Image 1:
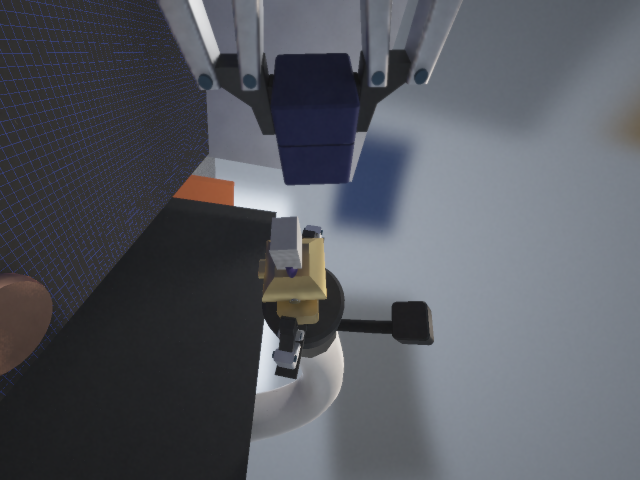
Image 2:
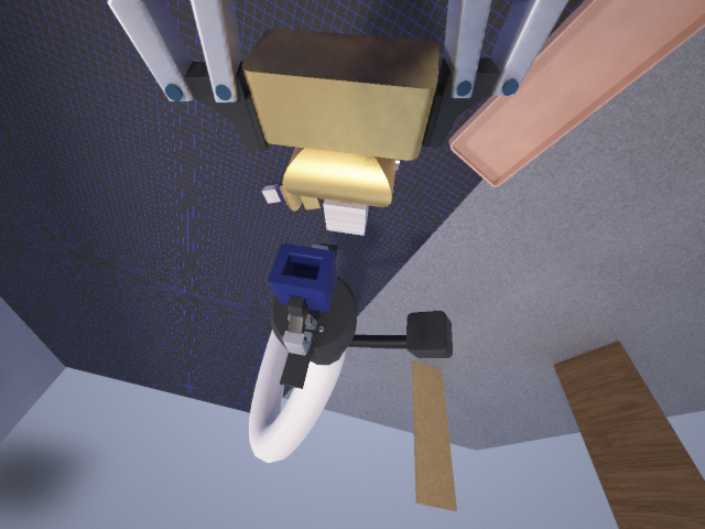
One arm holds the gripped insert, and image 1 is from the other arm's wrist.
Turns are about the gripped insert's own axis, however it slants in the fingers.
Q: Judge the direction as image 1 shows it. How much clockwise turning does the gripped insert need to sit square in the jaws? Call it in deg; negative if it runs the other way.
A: 12
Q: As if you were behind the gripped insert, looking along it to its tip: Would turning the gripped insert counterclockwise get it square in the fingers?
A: Yes
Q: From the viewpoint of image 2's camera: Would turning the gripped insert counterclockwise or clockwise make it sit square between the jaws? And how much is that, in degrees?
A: Counterclockwise, 12 degrees
